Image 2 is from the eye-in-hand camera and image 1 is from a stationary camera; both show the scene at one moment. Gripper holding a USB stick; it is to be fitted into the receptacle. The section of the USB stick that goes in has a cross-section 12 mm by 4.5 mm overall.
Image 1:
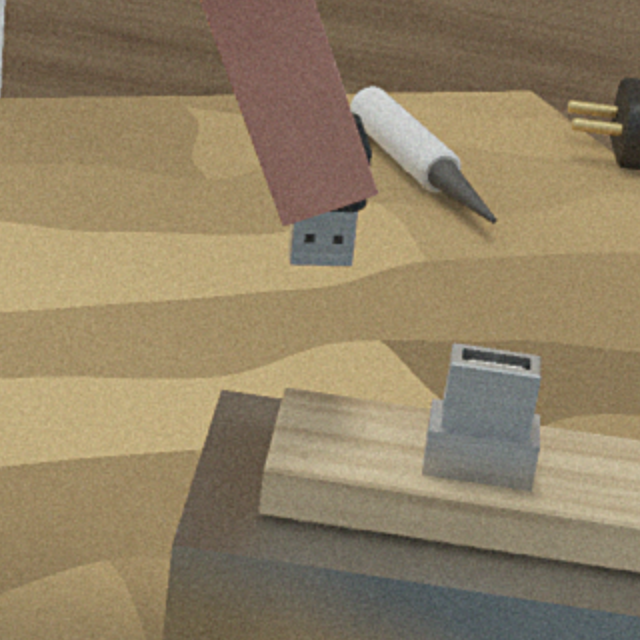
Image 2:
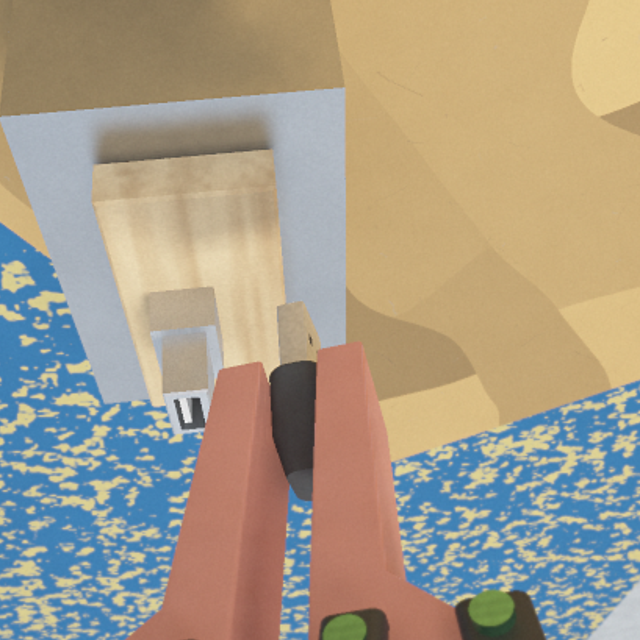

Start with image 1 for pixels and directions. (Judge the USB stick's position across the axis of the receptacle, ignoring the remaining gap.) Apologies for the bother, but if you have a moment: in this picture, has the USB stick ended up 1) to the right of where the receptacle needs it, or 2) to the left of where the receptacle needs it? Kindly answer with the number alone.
2

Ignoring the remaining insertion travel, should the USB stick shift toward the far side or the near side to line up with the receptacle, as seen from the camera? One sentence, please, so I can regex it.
It should shift toward the near side.

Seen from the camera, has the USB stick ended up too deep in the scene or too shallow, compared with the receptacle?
Too deep

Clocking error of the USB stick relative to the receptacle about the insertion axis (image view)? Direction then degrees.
CCW 12 deg

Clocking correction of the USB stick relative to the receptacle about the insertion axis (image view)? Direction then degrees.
CW 12 deg

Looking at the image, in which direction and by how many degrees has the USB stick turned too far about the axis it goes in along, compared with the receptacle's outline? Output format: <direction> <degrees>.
counterclockwise 12
